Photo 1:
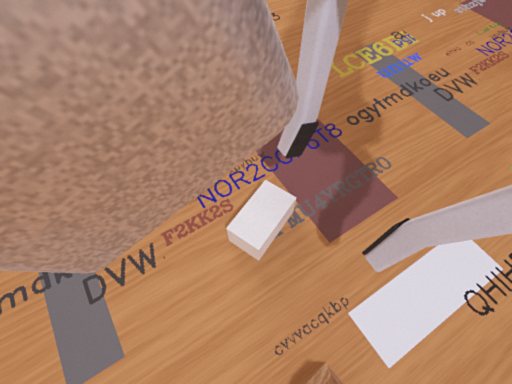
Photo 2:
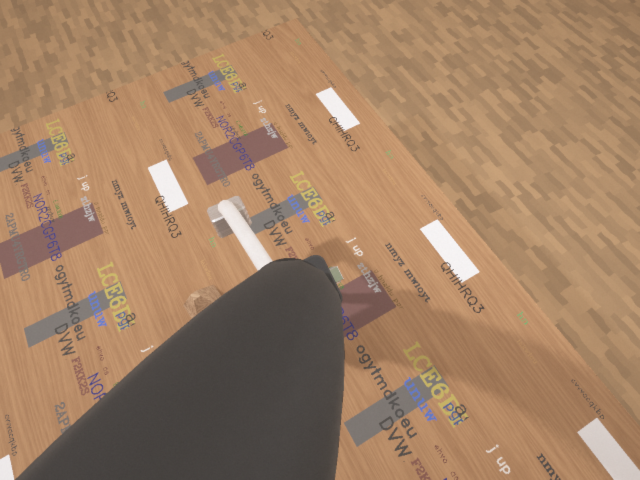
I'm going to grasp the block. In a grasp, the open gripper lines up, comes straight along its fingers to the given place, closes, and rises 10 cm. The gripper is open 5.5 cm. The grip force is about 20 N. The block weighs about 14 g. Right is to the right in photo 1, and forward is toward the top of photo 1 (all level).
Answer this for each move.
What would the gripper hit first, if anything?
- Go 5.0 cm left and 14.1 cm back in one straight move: The pyramid
